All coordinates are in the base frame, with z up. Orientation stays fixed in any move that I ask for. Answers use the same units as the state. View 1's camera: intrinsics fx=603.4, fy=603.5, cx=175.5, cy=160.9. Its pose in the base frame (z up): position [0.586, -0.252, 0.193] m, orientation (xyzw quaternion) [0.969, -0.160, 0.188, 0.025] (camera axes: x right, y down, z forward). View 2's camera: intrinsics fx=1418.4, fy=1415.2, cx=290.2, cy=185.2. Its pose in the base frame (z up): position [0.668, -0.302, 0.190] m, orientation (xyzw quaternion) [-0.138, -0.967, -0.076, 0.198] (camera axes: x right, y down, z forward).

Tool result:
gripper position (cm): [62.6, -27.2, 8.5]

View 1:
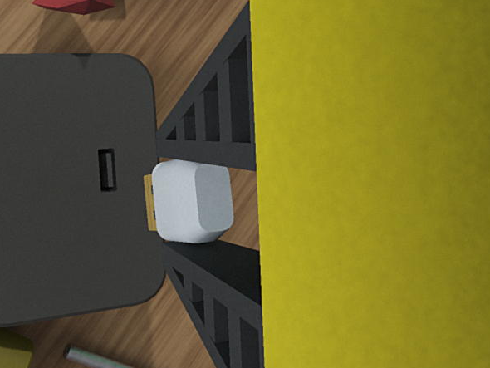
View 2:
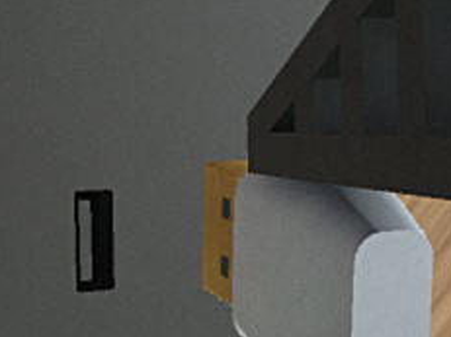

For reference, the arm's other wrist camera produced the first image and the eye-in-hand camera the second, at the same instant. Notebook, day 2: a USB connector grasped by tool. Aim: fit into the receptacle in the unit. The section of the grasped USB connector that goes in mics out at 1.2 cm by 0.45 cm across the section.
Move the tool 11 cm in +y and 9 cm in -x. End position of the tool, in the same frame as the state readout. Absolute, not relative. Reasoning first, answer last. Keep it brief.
Now at [62.6, -27.2, 8.5]
Move by [-9.0, 11.0, 0.0]
x: 62.6 - 9.0 = 53.6
y: -27.2 + 11.0 = -16.2
z: 8.5 + 0.0 = 8.5
Answer: [53.6, -16.2, 8.5]

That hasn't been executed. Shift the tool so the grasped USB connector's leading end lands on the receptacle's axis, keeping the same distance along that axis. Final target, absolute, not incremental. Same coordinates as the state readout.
[62.9, -26.6, 8.5]
